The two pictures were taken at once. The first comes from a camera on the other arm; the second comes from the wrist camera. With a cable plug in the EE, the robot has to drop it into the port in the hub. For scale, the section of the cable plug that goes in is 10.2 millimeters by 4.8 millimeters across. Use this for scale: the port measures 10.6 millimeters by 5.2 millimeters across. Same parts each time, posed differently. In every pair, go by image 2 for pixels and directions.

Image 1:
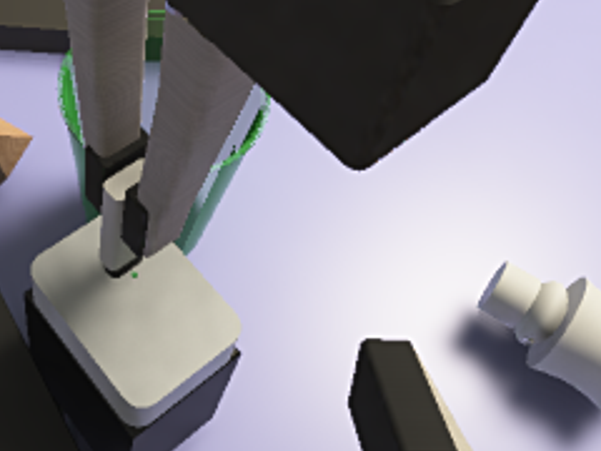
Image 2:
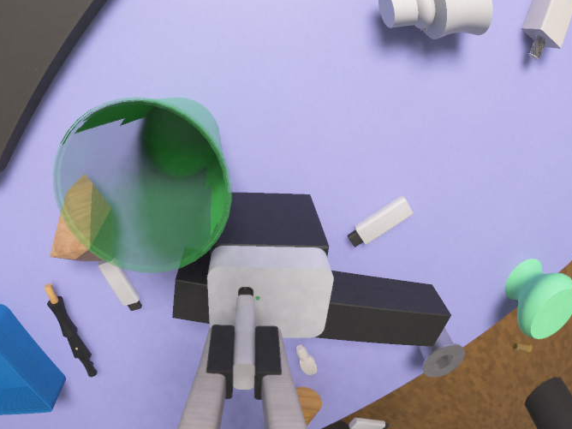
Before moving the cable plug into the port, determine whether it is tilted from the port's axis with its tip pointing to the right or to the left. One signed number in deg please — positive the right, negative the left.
0

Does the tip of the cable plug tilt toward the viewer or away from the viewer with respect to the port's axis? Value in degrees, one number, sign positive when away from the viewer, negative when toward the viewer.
0

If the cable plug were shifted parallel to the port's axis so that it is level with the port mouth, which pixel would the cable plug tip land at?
(245, 297)

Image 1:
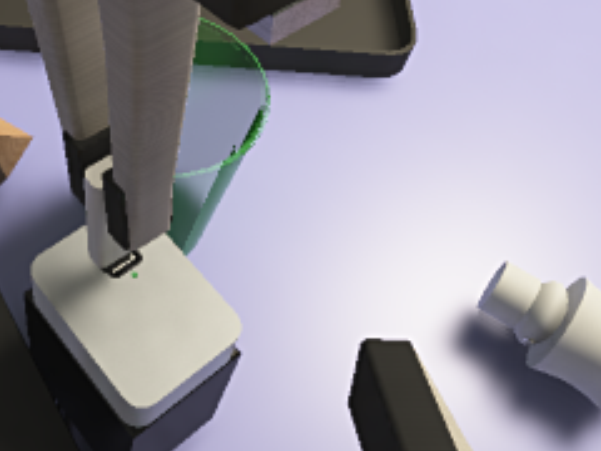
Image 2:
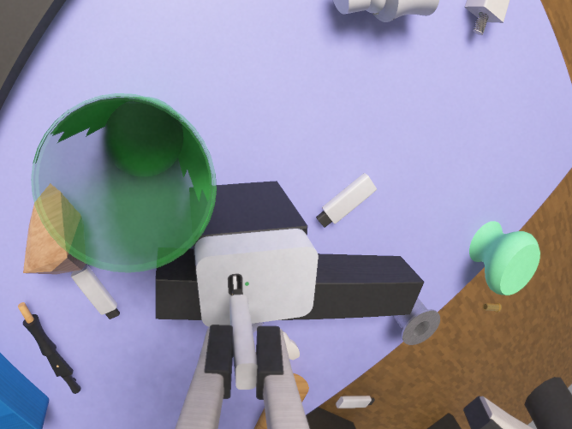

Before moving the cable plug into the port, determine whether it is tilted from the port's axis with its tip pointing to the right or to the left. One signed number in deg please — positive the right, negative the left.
4

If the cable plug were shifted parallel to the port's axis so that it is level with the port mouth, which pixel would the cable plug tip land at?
(235, 291)

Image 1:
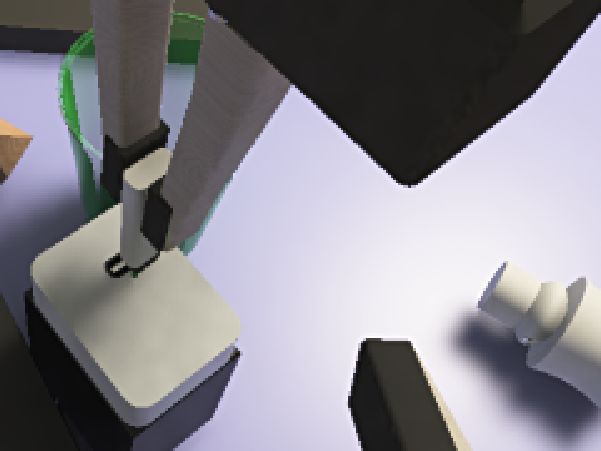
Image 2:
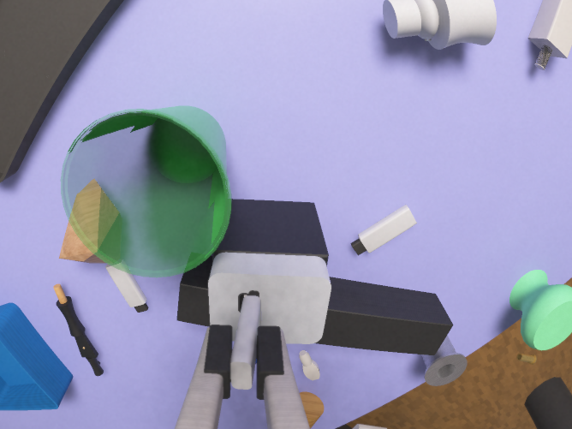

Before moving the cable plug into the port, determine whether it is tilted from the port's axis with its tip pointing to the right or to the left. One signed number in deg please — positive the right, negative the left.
4

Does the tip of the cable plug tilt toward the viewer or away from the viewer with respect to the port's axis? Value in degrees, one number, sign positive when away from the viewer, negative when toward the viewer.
1

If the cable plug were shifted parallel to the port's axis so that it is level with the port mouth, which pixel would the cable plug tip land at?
(254, 296)

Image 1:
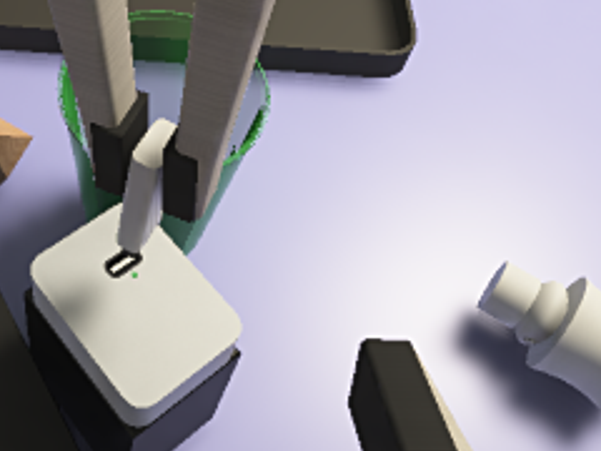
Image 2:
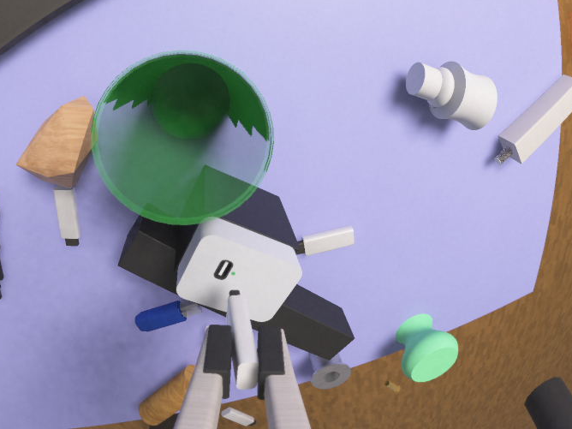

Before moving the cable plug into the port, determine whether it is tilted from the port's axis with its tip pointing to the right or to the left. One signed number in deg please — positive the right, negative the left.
-2

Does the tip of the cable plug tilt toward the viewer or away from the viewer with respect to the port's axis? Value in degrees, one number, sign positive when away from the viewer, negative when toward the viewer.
3

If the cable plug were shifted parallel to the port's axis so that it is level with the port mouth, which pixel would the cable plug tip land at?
(231, 273)
